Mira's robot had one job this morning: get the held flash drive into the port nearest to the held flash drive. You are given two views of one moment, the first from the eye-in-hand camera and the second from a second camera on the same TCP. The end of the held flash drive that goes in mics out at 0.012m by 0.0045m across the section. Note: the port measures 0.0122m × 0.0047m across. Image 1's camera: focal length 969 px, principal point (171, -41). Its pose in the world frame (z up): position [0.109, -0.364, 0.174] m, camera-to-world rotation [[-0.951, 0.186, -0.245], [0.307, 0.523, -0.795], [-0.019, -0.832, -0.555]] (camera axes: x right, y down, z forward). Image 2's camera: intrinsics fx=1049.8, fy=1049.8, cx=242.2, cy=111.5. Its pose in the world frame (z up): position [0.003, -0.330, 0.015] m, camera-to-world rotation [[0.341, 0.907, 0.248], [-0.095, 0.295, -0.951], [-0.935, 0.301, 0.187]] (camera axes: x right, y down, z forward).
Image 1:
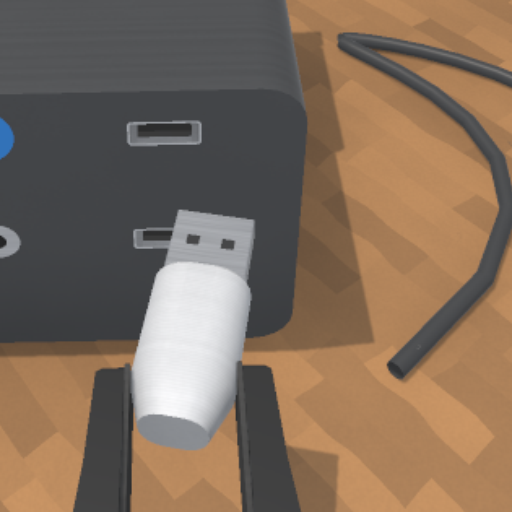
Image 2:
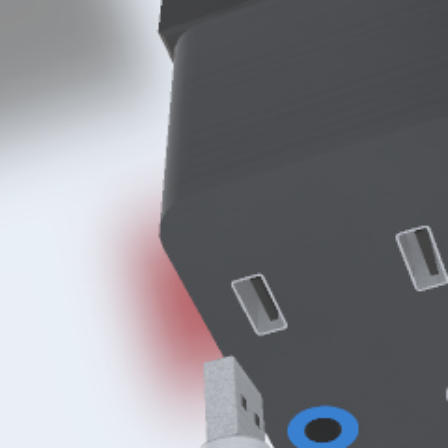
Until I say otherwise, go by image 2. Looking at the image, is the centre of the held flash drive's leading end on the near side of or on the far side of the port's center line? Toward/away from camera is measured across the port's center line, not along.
near side
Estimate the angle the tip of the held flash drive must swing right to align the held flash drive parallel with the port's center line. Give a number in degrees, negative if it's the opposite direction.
+3
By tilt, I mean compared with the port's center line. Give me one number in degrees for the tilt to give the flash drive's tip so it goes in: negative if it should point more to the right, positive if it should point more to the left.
-3°
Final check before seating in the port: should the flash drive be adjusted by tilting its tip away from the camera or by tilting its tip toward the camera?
It should be adjusted by tilting its tip 11° away from the camera.
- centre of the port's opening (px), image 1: (164, 133)
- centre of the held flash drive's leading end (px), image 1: (216, 223)
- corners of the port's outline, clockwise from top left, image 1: (129, 124), (199, 122), (199, 142), (130, 143)
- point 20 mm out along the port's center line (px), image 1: (164, 222)
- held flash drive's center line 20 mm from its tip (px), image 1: (193, 332)
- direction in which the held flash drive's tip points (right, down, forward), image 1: [0.19, -0.53, 0.82]
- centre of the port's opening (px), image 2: (259, 305)
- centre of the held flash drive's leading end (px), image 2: (232, 378)
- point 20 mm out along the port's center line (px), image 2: (263, 401)
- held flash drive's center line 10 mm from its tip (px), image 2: (237, 444)
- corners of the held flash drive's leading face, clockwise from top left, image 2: (202, 362), (232, 354), (262, 394), (233, 401)
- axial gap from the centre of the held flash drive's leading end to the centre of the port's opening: 22 mm
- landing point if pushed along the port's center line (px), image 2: (232, 273)
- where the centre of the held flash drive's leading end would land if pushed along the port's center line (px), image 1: (210, 125)
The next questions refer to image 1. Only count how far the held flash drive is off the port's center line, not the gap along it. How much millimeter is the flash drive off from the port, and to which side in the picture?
8 mm to the right
